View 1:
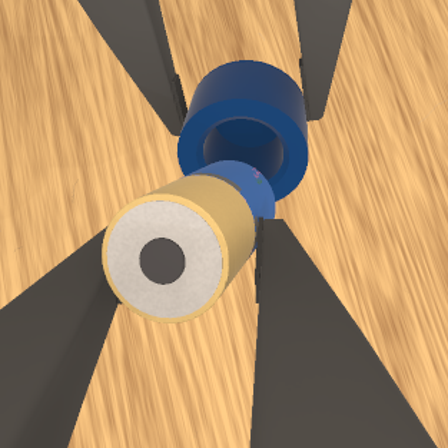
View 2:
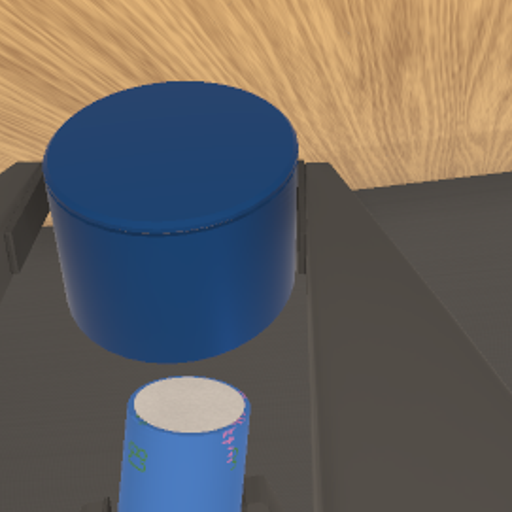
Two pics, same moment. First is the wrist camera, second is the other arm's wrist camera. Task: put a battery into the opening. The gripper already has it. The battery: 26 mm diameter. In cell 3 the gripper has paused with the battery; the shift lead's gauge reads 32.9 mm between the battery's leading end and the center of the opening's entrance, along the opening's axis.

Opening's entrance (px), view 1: (243, 156)
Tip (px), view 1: (230, 205)
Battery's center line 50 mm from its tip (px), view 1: (163, 260)
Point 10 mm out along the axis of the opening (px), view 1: (240, 174)
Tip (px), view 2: (189, 402)
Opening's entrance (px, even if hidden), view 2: (183, 269)
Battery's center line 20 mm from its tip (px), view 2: (181, 494)
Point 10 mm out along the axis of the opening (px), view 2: (186, 305)
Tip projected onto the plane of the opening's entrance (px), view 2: (180, 290)
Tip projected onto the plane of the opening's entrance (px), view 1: (240, 143)
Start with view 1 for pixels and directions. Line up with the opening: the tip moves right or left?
Right
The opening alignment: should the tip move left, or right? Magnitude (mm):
Right, 1.5 mm
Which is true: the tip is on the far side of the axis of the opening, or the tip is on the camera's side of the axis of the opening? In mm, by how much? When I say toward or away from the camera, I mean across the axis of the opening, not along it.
Camera's side, 5.3 mm
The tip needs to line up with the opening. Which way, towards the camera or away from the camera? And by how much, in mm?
Away, 5.3 mm
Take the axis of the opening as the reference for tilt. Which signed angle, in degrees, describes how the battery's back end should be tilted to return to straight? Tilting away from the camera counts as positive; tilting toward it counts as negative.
+24.8°
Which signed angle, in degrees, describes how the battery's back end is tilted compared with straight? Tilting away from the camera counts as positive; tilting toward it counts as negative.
-24.8°
